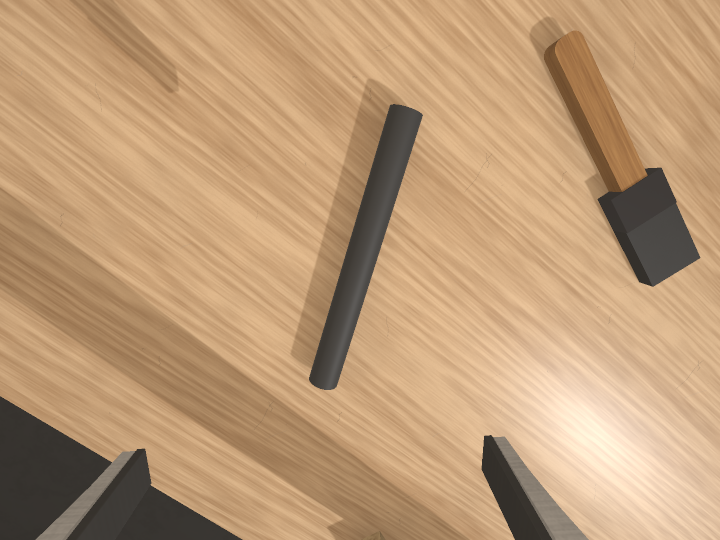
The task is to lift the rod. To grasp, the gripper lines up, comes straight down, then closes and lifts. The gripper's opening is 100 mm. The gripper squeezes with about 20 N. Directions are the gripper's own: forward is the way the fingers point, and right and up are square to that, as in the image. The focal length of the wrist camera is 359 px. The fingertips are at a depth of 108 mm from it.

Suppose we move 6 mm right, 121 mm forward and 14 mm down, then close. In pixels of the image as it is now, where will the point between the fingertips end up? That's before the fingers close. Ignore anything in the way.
[342, 335]

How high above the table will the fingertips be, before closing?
26 mm

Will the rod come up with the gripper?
No

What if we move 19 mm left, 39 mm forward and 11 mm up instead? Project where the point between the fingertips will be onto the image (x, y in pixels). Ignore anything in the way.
[277, 364]

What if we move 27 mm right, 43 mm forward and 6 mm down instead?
[390, 392]

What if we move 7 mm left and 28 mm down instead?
[298, 534]

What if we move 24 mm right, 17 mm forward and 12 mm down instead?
[391, 448]

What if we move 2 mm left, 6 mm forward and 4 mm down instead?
[313, 456]

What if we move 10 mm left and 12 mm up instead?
[281, 426]

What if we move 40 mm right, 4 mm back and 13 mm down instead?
[450, 499]
